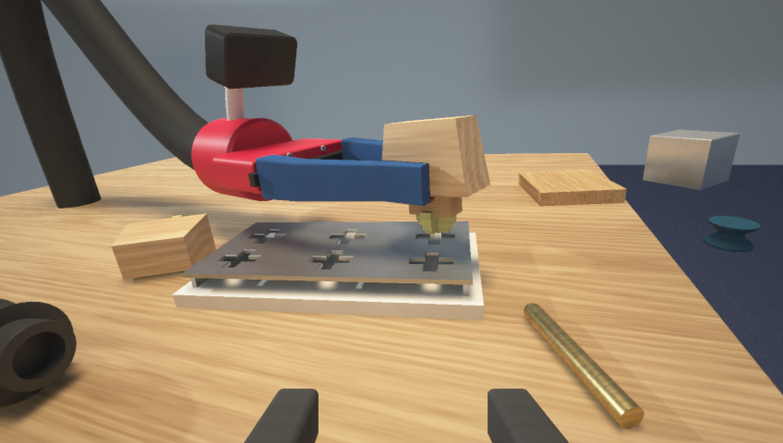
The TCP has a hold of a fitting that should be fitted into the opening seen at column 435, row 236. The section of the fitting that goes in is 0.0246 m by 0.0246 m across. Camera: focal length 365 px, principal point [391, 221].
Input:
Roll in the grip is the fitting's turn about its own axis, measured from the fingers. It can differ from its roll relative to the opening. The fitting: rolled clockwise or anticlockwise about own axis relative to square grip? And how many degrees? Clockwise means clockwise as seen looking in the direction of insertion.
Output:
0°

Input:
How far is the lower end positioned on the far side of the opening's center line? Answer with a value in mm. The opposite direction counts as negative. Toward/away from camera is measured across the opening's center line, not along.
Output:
-16.9

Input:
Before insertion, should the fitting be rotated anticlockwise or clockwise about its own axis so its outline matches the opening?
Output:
Anticlockwise

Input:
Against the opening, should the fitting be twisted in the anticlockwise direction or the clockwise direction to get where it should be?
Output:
anticlockwise

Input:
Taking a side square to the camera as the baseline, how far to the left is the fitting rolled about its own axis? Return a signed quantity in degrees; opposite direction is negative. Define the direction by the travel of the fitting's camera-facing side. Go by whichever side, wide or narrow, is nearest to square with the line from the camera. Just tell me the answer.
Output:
+31

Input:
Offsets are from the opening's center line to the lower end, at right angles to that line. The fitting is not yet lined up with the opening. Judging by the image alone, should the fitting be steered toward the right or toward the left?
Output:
Toward the left

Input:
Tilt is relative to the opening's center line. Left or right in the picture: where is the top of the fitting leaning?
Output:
Left

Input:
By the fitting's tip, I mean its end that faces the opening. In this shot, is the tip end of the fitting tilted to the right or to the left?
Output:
It's tilted to the right.

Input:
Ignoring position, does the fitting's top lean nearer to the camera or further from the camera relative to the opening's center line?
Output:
Further

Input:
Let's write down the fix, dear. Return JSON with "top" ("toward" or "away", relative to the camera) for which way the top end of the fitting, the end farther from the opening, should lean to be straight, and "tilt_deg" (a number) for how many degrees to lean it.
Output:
{"top": "toward", "tilt_deg": 4}

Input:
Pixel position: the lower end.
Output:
[436, 229]

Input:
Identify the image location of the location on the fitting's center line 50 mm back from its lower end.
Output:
[431, 148]

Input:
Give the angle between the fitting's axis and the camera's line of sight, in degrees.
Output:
72°

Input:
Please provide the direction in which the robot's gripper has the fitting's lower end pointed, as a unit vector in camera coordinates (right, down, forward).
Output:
[0.10, 0.96, 0.28]

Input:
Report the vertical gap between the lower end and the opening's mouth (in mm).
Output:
11.4 mm

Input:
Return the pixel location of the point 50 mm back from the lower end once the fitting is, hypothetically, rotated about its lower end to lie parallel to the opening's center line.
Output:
[434, 149]

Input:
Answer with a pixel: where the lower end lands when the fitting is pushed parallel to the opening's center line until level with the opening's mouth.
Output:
[437, 246]
